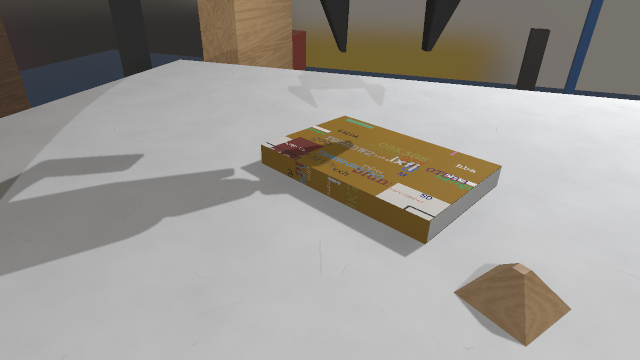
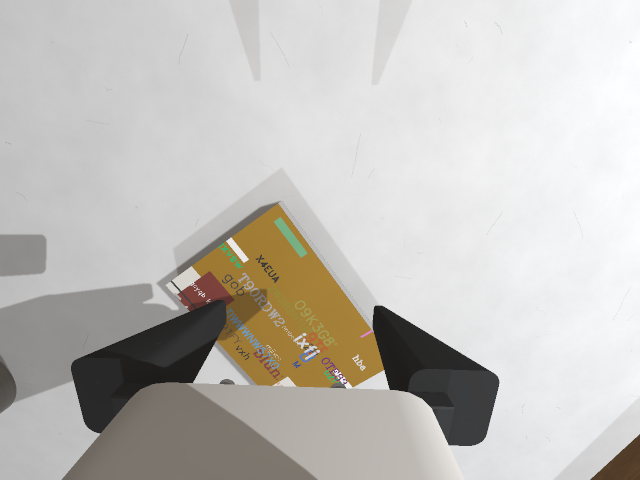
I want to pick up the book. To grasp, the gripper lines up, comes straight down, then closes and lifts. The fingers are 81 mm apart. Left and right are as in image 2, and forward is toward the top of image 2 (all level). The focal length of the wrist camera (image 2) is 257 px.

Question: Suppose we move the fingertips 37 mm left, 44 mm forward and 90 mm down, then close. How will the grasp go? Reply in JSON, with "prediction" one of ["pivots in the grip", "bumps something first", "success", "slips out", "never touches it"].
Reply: {"prediction": "slips out"}

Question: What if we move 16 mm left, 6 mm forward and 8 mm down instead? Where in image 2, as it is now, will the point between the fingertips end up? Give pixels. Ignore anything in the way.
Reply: [272, 296]

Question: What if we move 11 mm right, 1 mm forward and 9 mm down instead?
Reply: [320, 304]

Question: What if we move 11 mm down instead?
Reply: [301, 304]

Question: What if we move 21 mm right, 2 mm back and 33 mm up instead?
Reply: [342, 359]

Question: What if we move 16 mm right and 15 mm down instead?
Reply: [327, 300]

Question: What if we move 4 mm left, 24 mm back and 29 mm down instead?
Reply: [298, 322]

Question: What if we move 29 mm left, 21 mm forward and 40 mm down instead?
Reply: [261, 255]

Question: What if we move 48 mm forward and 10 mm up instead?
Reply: [295, 231]
